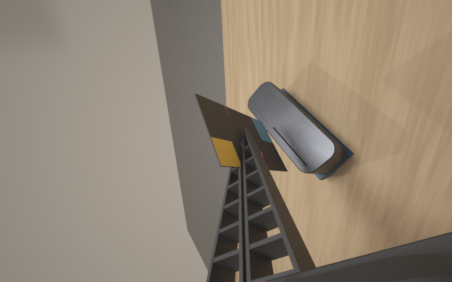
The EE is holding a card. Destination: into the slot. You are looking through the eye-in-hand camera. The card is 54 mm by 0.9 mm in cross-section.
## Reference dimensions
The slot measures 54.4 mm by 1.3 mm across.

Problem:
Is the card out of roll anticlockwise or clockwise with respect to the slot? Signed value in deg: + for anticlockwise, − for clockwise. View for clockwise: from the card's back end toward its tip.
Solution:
-11
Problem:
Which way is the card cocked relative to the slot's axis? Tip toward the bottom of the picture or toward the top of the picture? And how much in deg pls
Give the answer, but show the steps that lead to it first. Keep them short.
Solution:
Tip at (273, 145)
50 mm back along its center line: (241, 136)
If it were straight, that would be at (241, 136)
The difference has a component of 0.0 px toward the top of the picture
At about 1.36 px/mm, that's 0.0 / 1.36 = 0.0 mm
Its back end leans asin(0.0 / 50) = 0° that way
Answer: 0 deg
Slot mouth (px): (288, 145)
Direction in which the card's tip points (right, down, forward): [0.65, 0.15, 0.75]
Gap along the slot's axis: 29.3 mm
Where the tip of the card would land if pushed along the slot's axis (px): (287, 148)
